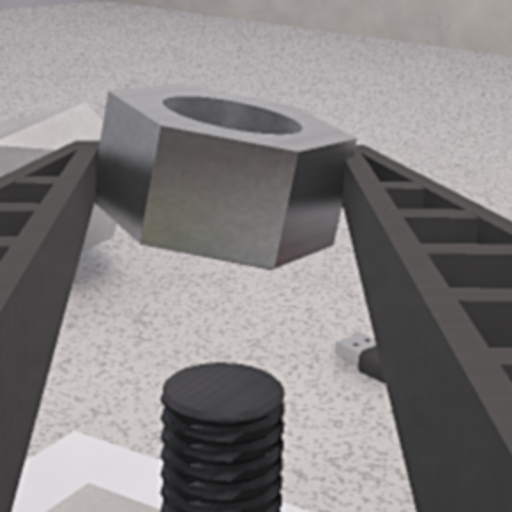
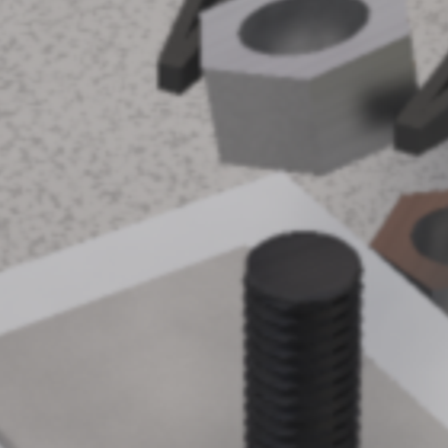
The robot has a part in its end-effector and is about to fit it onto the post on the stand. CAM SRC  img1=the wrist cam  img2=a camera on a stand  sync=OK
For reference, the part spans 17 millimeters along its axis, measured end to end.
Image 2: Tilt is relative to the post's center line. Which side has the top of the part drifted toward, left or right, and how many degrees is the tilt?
Left, 9°

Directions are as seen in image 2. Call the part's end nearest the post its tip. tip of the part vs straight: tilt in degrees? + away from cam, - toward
-4°

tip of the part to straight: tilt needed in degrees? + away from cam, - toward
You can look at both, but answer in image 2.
+4°

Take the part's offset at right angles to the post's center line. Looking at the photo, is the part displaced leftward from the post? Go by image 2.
No

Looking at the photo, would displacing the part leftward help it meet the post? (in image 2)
Yes

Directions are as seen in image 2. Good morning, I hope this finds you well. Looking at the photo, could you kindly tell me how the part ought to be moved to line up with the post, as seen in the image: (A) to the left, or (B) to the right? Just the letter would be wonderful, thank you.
A
